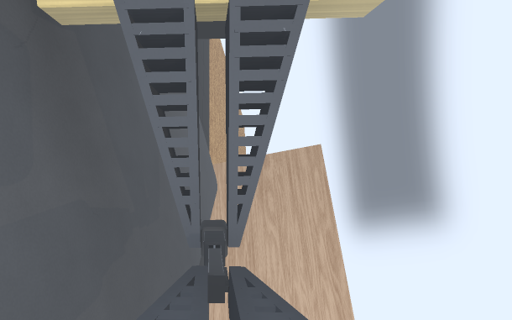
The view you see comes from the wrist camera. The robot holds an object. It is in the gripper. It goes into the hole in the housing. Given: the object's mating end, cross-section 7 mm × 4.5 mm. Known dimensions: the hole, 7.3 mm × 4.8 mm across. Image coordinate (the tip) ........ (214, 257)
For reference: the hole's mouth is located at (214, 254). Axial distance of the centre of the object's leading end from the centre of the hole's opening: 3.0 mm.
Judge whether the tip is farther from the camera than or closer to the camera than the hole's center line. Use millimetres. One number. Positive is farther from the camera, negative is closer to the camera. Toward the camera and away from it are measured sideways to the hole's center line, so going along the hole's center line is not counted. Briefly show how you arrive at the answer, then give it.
Tip at (214, 257), hole at (214, 254)
Gap along the axis ≈ 3.0 mm
Pushed straight in, it lands at (214, 254)
Its miss has a component of 0.2 px closer to the camera
Scale that way ≈ 2.52 px/mm
Offset = 0.2 / 2.52 = 0.1 mm
Answer: -0.1
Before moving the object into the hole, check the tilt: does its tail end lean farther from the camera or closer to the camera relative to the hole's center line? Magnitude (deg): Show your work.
Tip at (214, 257)
20 mm back along its center line: (215, 278)
If it were straight, that would be at (215, 281)
The difference has a component of 3.0 px closer to the camera
At about 2.98 px/mm, that's 3.0 / 2.98 = 1.0 mm
Its tail end leans asin(1.0 / 20) = 3° that way, so its tip points farther from the camera
Answer: closer, 3°
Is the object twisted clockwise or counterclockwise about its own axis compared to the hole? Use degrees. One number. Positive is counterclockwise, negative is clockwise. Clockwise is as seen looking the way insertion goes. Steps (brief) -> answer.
Across its tip, its midline runs from (208, 256) to (220, 257)
Matched to the hole, that would run from (208, 257) to (220, 257)
So it's rolled about 2° clockwise
Answer: -2
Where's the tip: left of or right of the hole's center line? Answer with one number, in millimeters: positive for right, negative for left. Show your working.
Tip at (214, 257), hole at (214, 254)
Gap along the axis ≈ 3.0 mm
Pushed straight in, it lands at (214, 254)
Its miss has a component of 0.2 px left
Scale that way ≈ 2.69 px/mm
Offset = 0.2 / 2.69 = 0.1 mm
Answer: -0.1
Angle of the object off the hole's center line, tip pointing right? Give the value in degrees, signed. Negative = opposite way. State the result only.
0
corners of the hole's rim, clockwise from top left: (208, 245), (221, 244), (221, 263), (208, 263)
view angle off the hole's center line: 21°
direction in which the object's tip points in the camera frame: [0.01, -0.23, 0.97]
